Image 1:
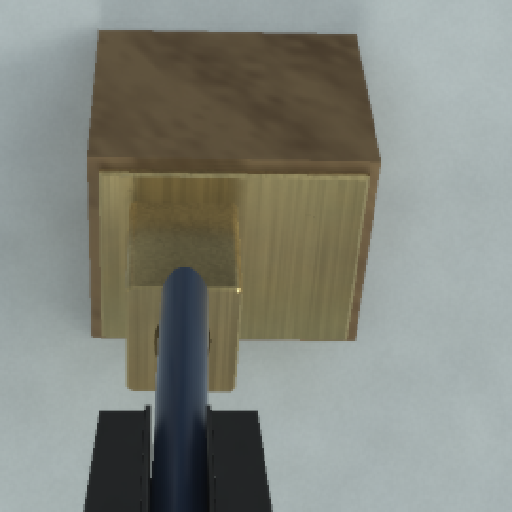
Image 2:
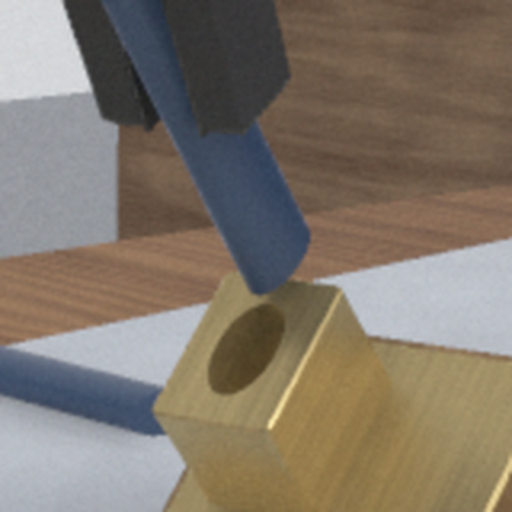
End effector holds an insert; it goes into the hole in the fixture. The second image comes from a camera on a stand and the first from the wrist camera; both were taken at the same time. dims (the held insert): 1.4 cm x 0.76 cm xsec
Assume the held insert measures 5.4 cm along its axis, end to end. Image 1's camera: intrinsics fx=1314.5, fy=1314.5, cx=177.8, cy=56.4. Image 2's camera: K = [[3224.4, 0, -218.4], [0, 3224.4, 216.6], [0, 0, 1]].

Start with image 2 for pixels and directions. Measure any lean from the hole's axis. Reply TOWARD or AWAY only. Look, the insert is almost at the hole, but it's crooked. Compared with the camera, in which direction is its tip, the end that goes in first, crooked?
TOWARD

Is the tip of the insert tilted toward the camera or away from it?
toward

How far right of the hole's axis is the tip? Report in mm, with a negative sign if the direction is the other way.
9.9

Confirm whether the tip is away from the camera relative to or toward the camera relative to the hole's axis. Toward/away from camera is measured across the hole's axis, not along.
away

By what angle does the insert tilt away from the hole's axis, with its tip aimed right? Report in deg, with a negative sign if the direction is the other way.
-2

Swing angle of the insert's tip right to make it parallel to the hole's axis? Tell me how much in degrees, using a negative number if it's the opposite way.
2

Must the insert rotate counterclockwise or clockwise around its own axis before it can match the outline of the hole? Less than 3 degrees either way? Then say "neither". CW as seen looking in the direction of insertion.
neither

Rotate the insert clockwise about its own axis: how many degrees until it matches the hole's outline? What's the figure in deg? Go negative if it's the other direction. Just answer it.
1

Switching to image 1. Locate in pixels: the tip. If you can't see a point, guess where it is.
(184, 300)

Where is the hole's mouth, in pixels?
(182, 342)

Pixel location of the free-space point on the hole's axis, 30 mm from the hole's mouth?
(183, 495)

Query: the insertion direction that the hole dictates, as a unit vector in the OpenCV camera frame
[0.00, -0.58, 0.81]

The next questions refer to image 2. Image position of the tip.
(278, 258)

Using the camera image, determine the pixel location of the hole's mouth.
(246, 348)

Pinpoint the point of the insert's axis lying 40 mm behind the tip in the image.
(172, 45)

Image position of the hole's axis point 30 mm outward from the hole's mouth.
(163, 207)

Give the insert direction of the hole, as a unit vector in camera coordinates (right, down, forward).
[0.45, 0.64, 0.62]

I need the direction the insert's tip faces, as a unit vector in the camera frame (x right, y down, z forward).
[0.43, 0.70, 0.57]

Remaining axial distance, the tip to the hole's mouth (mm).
3.3 mm

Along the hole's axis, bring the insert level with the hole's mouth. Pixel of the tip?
(286, 273)

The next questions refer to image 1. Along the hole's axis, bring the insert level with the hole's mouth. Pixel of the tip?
(184, 285)
